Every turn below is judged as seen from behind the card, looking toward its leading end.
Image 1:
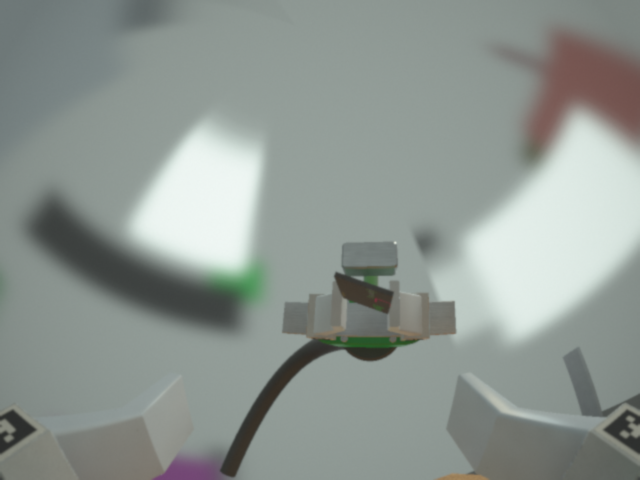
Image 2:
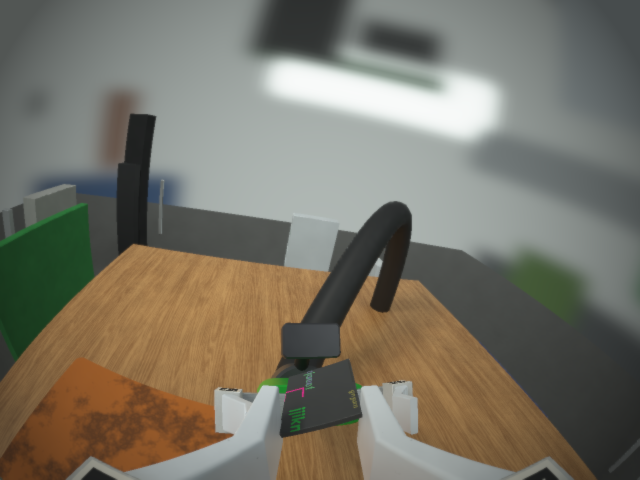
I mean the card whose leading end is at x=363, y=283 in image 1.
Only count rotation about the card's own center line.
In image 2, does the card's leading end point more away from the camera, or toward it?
away

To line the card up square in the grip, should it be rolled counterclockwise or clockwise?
clockwise
